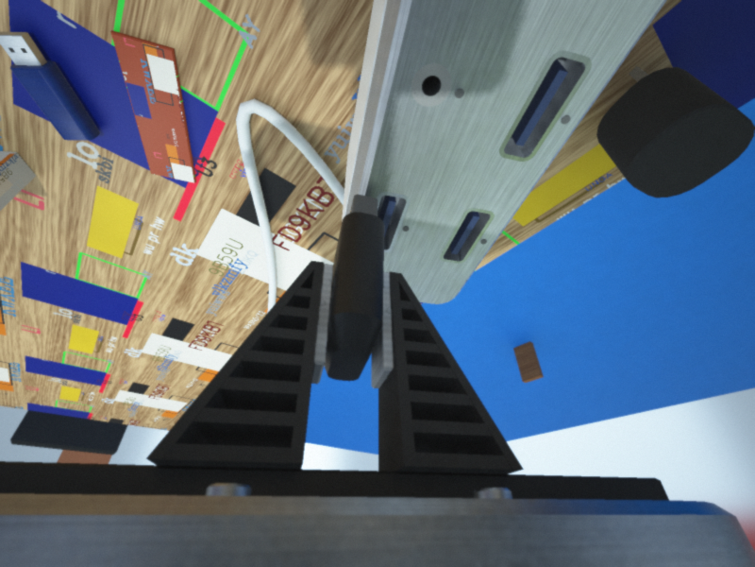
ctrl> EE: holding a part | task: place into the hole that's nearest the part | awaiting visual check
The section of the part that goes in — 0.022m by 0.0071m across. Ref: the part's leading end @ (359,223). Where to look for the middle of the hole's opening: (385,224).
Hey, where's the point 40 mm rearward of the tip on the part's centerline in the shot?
(349,340)
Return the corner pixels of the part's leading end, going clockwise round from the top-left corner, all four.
(354,192), (378,198), (363,249), (342,246)
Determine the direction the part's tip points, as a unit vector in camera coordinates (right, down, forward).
[0.02, -0.79, 0.61]
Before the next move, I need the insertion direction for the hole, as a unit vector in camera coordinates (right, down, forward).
[0.00, -0.79, 0.61]
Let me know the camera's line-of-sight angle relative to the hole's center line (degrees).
43°
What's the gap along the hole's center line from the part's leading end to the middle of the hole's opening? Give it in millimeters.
2 mm
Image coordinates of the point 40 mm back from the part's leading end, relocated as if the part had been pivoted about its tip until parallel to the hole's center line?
(354,341)
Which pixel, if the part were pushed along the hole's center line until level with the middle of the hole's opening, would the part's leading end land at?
(359,219)
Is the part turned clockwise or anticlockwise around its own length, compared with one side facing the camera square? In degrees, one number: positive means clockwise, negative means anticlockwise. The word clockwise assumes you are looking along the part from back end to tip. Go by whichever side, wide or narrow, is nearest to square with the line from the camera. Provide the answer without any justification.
7
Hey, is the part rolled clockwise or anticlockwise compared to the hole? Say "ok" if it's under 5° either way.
ok
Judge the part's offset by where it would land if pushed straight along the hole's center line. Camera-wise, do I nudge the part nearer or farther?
farther
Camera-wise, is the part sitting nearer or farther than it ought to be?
nearer
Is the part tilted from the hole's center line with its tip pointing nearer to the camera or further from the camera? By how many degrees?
0°
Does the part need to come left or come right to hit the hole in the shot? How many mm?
Right, 8 mm
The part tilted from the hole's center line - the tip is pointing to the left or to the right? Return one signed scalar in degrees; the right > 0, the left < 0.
2
